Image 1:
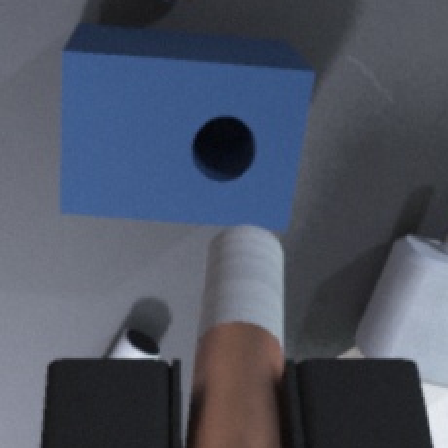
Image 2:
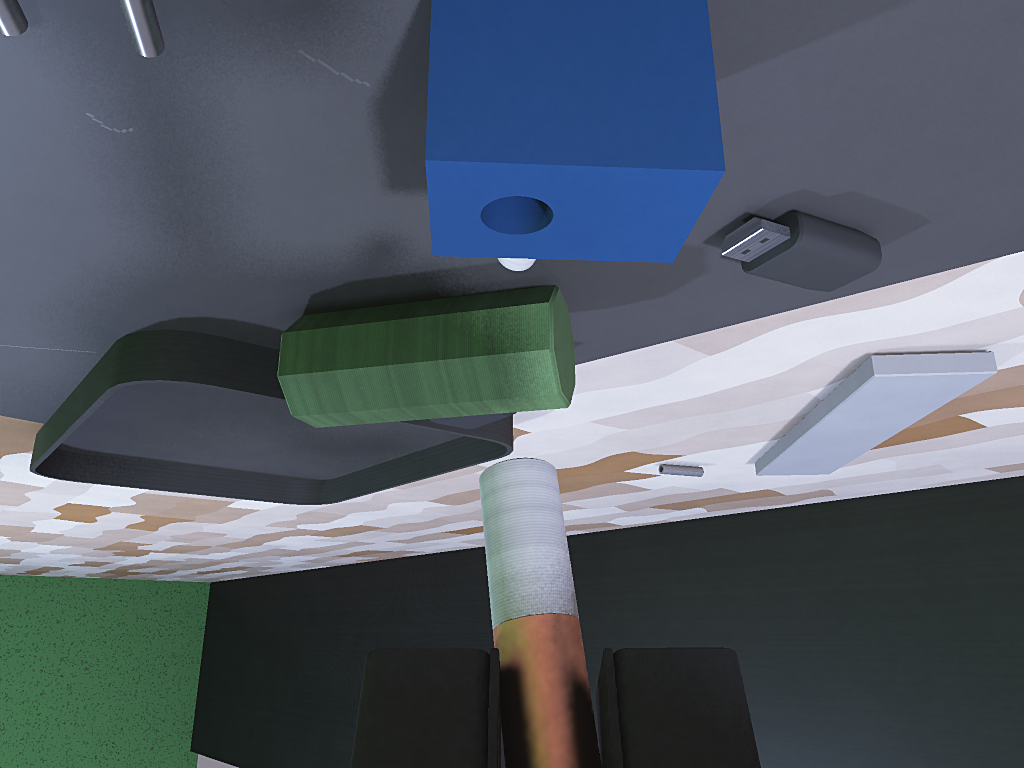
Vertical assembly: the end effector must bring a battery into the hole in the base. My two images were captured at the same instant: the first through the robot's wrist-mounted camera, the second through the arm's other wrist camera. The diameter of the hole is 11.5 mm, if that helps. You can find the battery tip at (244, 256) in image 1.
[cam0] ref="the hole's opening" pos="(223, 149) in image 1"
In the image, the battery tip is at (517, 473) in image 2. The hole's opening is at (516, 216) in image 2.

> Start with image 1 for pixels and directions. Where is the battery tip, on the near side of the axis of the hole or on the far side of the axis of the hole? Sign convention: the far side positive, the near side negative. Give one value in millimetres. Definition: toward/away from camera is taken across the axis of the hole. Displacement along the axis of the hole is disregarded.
3
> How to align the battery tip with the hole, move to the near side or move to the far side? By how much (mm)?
near side, 3 mm
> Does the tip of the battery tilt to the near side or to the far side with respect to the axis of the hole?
near side
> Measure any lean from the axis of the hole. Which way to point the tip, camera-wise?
Away from the camera.
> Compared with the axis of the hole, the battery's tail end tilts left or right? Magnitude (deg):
left, 10°
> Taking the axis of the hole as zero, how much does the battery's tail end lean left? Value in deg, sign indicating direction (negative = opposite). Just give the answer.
10
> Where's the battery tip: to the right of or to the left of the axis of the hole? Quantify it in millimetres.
left, 1 mm
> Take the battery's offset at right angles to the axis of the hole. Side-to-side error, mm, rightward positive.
-1 mm
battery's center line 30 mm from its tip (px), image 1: (235, 413)
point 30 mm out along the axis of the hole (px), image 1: (238, 203)
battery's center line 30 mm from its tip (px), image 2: (546, 713)
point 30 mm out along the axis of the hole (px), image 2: (517, 398)
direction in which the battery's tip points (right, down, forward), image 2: [-0.11, -0.84, 0.53]
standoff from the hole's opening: 42 mm
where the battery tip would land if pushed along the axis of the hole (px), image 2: (516, 204)
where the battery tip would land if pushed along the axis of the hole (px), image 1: (223, 169)
